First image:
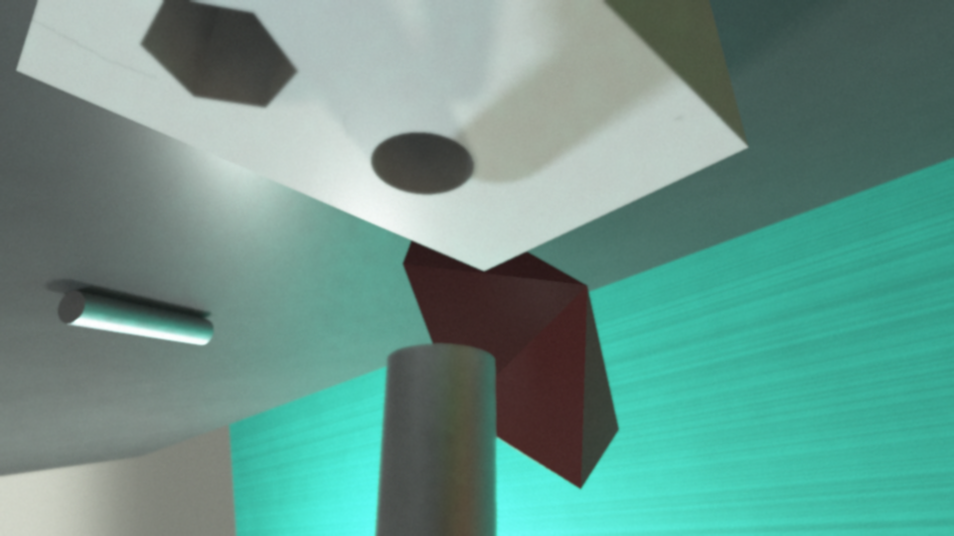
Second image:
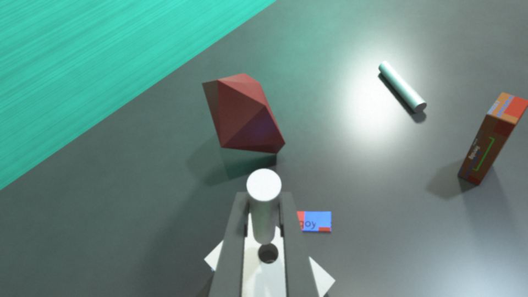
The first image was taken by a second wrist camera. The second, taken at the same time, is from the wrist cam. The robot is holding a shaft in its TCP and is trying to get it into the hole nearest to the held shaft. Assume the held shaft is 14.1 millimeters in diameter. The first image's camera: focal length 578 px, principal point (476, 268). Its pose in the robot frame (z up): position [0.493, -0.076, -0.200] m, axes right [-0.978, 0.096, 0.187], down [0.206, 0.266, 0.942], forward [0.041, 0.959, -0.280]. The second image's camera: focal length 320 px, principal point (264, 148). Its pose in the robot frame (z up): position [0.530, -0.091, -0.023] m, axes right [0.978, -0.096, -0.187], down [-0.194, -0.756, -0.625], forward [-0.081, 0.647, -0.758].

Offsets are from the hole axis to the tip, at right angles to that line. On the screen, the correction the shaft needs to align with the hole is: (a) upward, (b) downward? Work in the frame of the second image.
(b) downward
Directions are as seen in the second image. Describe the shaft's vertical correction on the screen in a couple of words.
Move it down
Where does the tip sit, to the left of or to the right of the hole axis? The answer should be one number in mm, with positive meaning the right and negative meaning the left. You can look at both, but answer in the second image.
-3
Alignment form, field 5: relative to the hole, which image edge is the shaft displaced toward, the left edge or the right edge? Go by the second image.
Left edge
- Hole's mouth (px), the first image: (422, 165)
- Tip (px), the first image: (441, 361)
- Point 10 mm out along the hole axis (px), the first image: (419, 226)
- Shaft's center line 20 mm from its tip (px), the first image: (436, 528)
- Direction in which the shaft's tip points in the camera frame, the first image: [0.00, -0.89, 0.45]
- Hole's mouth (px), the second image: (268, 253)
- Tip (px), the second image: (264, 233)
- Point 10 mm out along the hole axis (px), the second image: (268, 250)
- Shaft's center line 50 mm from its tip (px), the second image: (264, 207)
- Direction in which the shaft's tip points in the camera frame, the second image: [0.00, 0.49, 0.87]
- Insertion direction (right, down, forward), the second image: [0.00, 0.49, 0.87]
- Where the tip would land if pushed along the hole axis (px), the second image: (264, 242)
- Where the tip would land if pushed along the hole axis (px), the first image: (446, 193)
